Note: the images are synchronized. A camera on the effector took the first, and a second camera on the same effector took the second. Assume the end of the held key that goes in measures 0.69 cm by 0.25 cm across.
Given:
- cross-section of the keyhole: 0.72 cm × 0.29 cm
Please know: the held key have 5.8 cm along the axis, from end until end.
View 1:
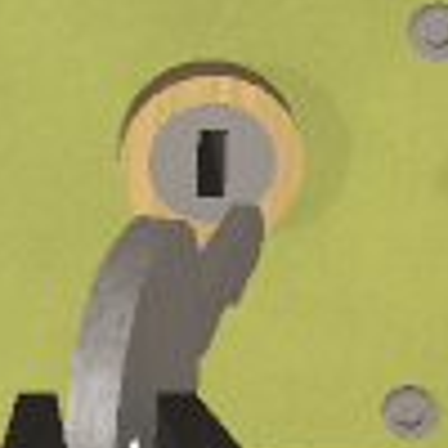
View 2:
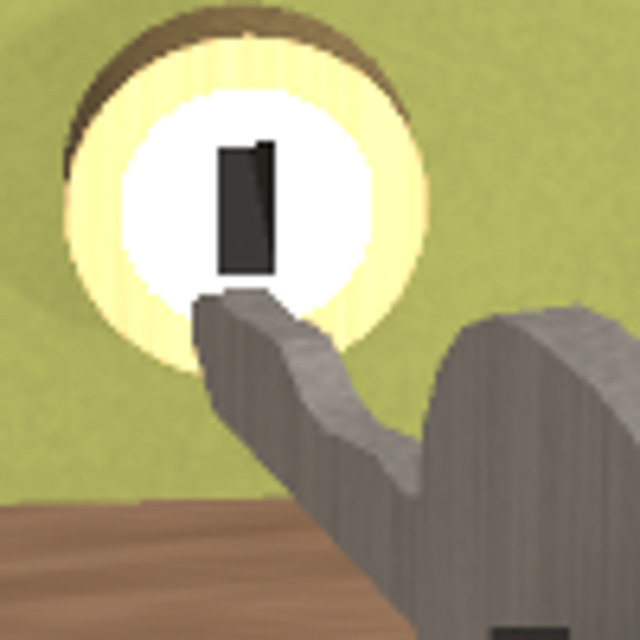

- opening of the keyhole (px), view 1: (211, 163)
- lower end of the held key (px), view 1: (250, 229)
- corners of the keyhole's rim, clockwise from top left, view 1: (198, 128), (227, 129), (224, 197), (195, 196)
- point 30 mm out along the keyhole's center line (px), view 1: (234, 268)
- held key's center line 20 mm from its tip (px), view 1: (205, 303)
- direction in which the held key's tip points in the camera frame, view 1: [0.34, -0.27, 0.90]
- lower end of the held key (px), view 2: (216, 316)
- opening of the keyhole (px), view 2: (246, 209)
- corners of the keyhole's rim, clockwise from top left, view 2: (218, 142), (275, 141), (275, 276), (218, 277)
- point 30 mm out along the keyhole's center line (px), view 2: (287, 425)
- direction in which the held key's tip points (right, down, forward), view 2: [-0.34, -0.28, 0.90]
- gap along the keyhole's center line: 17.7 mm
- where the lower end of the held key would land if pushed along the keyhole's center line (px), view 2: (198, 198)
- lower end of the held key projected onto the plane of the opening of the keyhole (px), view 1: (236, 170)
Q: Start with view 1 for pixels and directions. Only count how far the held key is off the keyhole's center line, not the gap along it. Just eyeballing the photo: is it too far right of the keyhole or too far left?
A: It's too far right.
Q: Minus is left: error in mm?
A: 2.2 mm
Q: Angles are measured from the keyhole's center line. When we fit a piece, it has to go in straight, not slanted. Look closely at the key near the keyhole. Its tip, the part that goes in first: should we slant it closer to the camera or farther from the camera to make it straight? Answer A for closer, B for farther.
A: A
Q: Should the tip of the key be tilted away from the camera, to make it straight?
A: No
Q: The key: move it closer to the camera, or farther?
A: Closer
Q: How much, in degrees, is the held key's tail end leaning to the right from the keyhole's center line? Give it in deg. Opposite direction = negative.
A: -15
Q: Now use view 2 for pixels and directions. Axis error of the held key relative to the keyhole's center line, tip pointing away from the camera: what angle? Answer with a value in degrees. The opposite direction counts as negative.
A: -3
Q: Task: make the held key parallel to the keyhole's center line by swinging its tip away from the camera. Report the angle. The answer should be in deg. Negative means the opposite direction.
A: 3
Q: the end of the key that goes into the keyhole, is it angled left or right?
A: left
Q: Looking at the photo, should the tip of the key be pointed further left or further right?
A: It should be pointed further right.
